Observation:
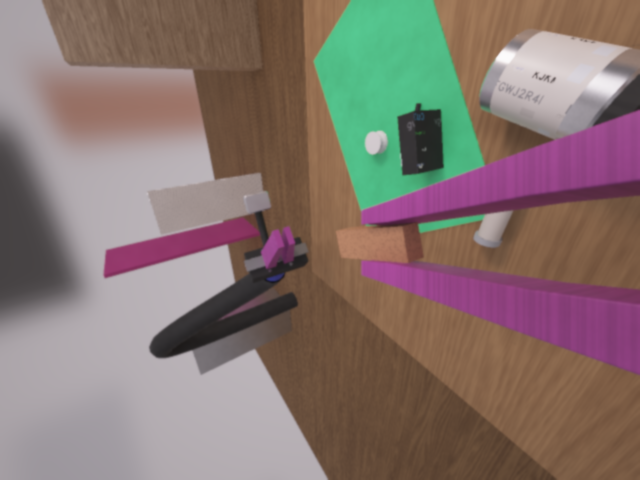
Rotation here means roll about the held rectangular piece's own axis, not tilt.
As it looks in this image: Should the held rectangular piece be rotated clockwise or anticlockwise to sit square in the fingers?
Clockwise

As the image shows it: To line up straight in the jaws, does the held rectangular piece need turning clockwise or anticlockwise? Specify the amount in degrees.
Clockwise, 13 deg

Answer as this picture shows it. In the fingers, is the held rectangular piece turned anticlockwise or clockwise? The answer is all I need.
Anticlockwise
